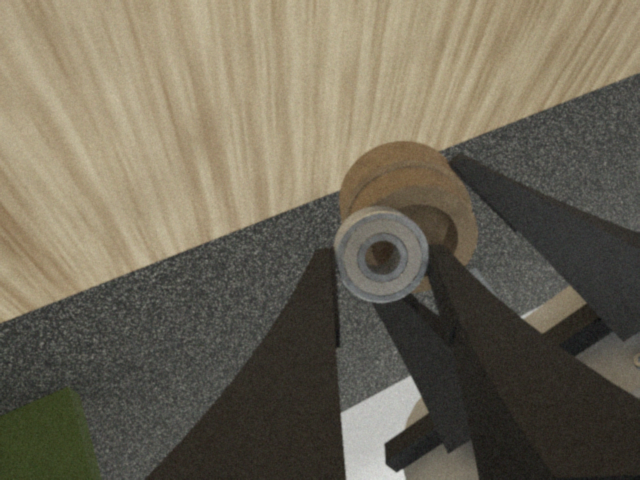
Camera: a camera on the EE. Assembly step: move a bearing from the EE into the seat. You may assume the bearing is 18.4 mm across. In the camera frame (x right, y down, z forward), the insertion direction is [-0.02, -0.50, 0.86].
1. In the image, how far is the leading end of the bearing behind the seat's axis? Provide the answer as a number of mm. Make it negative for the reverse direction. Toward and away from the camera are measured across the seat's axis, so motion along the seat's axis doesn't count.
-3.2

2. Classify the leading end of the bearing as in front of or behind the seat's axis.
In front

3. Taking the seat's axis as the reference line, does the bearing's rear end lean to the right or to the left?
Right

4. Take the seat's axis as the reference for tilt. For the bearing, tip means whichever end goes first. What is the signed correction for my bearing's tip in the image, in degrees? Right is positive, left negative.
6°

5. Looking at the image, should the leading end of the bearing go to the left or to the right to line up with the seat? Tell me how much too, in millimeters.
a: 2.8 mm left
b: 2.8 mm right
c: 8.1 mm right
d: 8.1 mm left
c

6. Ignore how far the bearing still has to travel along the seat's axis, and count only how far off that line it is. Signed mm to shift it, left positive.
-8.1 mm

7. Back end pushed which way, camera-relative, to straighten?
Away from the camera.
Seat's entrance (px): [414, 243]
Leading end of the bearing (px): [376, 249]
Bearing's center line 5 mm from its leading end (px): [380, 254]
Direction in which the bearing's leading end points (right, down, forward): [-0.02, -0.19, 0.98]
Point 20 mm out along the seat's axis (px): [434, 298]
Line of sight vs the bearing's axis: 14 degrees
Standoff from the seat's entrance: 3.2 mm
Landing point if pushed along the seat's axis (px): [375, 241]
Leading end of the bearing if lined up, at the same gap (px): [417, 250]
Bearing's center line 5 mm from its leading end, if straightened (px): [379, 261]
